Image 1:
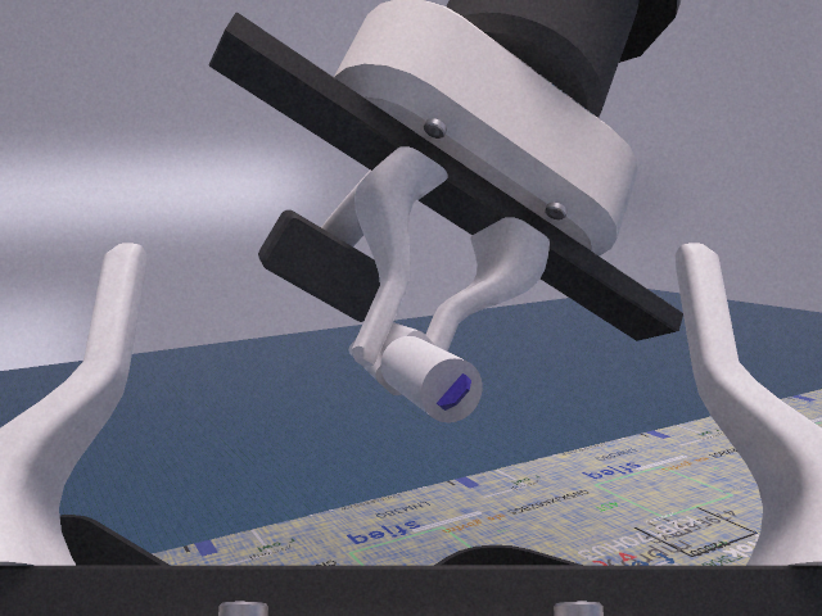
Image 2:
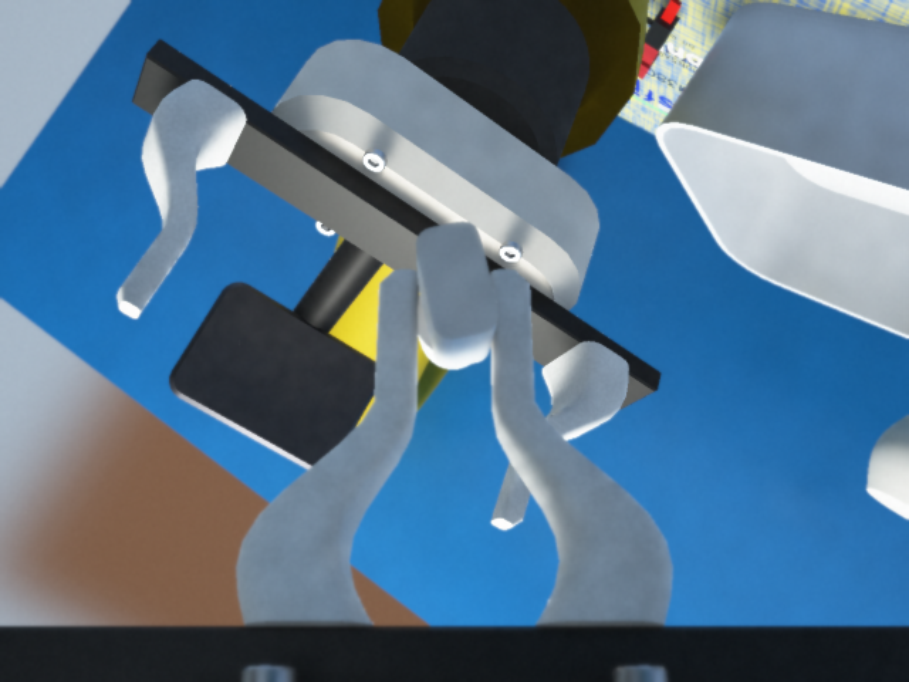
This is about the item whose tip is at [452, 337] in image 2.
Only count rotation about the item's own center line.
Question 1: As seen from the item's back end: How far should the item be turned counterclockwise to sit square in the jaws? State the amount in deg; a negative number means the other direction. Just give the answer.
-13

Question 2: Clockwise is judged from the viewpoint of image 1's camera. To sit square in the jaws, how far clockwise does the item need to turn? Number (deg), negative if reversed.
-13

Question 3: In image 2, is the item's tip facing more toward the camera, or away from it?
Away

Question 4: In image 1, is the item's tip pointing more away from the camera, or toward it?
Toward

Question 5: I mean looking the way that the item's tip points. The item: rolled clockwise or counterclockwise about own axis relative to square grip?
Counterclockwise
